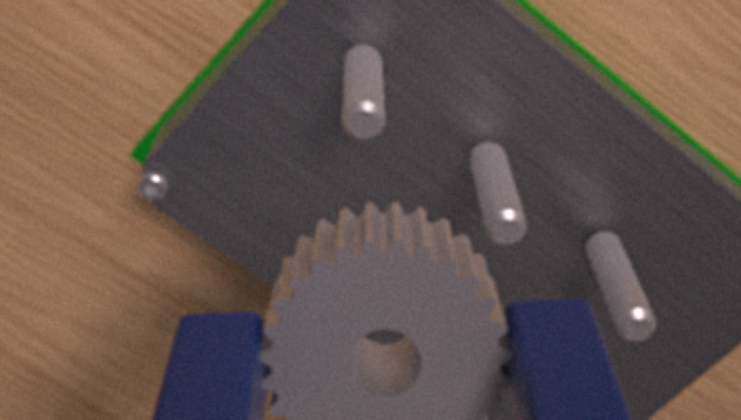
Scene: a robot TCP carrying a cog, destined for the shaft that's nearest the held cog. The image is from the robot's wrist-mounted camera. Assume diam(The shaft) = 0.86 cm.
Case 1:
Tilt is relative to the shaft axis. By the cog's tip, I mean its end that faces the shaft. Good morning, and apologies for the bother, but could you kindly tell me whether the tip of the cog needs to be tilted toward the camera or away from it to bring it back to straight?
Toward
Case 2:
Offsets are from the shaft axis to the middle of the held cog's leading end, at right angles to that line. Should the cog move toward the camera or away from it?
toward
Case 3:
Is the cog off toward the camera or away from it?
away
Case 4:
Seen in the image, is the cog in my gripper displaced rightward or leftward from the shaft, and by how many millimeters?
Rightward, 2.6 mm
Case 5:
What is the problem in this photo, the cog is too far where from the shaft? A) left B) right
B
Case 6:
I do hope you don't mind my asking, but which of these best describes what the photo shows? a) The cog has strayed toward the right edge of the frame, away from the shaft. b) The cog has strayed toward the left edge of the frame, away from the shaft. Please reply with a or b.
a
